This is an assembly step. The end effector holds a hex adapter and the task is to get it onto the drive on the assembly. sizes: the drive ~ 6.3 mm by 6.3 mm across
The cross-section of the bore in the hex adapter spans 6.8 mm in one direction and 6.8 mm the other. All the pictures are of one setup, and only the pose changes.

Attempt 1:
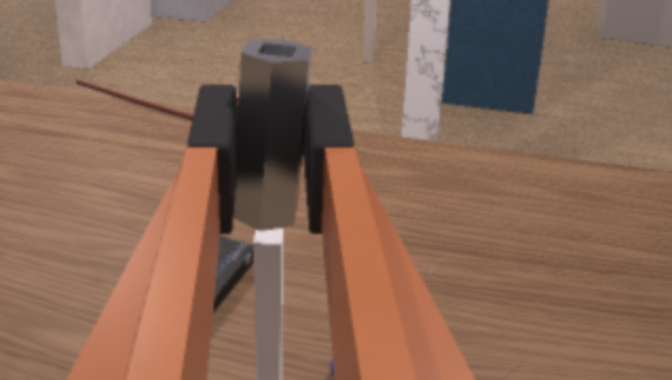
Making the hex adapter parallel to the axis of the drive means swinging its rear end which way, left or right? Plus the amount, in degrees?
3.8° left

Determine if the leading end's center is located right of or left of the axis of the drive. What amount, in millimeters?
1 mm left

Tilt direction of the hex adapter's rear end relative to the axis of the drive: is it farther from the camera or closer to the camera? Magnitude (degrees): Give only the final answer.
1.7° farther

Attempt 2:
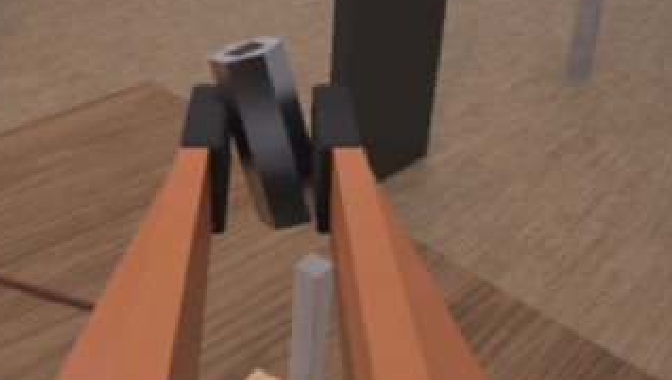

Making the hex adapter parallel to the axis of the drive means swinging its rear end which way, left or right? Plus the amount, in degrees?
16.8° right

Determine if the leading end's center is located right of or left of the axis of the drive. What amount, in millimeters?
5 mm left

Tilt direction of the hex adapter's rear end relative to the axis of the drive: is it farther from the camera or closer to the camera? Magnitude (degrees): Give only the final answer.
7.9° farther

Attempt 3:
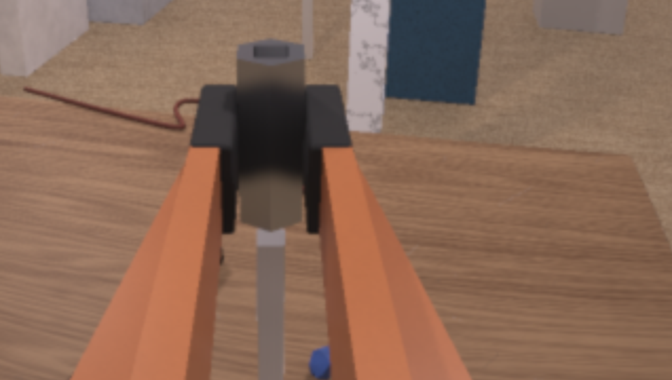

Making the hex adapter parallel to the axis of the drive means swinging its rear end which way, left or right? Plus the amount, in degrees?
0.0°

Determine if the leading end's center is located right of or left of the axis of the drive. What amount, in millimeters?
0 mm

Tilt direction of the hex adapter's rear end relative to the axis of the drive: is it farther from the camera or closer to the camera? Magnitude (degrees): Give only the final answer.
0.0°

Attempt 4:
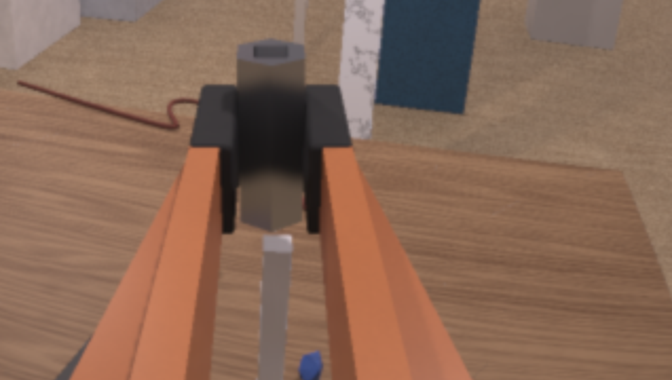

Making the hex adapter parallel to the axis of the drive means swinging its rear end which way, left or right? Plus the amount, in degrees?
2.3° right

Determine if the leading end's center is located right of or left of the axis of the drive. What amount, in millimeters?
2 mm left

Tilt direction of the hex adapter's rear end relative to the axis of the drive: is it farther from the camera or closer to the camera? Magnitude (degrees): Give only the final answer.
0.2° closer
